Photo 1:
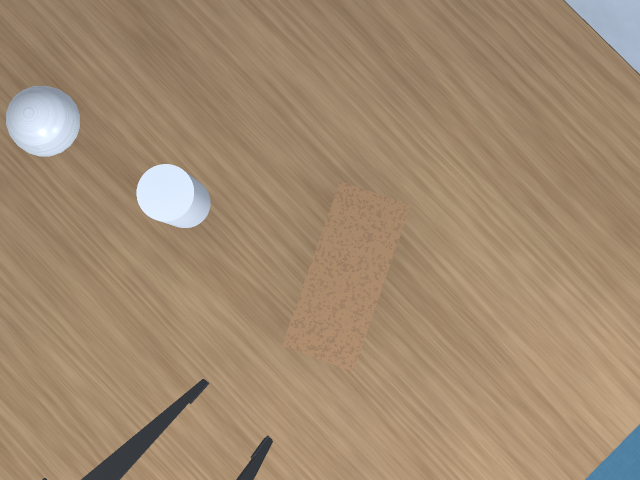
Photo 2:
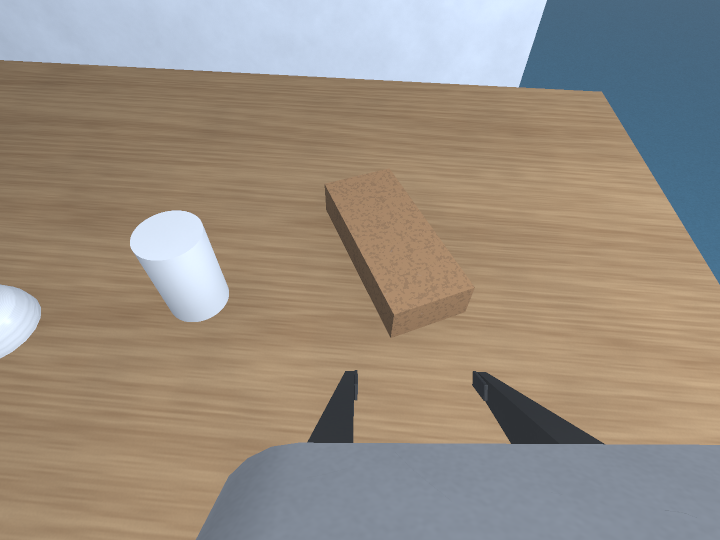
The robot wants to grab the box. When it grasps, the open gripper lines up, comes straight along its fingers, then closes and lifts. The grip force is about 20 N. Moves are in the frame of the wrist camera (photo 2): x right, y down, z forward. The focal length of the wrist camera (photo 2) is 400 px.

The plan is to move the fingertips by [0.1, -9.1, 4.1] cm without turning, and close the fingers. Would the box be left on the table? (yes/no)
yes

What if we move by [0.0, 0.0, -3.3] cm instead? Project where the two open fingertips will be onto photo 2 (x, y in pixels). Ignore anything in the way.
[356, 408] and [504, 409]

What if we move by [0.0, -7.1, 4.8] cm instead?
[358, 207] and [445, 208]

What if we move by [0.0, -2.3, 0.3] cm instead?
[358, 314] and [470, 315]

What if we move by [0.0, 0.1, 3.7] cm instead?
[358, 358] and [449, 359]

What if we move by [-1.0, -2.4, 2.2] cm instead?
[333, 308] and [434, 309]

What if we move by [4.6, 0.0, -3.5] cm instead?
[518, 410] and [668, 411]

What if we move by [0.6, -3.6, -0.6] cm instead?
[373, 282] and [493, 283]
